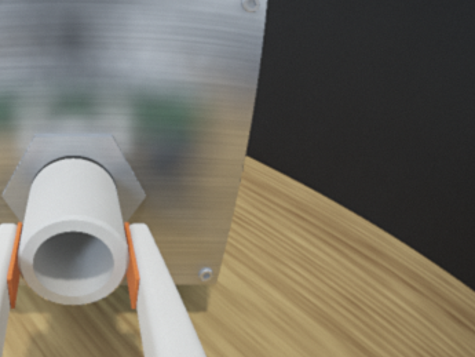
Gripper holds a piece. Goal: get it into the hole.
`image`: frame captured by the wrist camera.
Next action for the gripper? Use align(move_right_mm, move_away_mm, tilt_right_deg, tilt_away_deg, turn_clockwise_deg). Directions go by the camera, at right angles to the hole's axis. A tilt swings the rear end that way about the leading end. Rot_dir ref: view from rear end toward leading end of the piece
align(0.1, 0.0, 0, 0, 0)
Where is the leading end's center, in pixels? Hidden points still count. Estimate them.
(73, 199)
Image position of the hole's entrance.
(73, 196)
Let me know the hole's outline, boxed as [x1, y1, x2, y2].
[30, 155, 117, 232]
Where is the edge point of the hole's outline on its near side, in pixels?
(74, 155)
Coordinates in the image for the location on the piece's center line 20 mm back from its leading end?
(73, 236)
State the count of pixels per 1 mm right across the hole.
3.4
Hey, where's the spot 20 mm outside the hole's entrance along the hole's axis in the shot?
(73, 232)
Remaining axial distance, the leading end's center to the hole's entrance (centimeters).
0.21 cm
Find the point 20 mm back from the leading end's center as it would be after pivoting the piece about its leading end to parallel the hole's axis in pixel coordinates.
(72, 236)
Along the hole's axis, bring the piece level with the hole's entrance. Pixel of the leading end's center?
(73, 196)
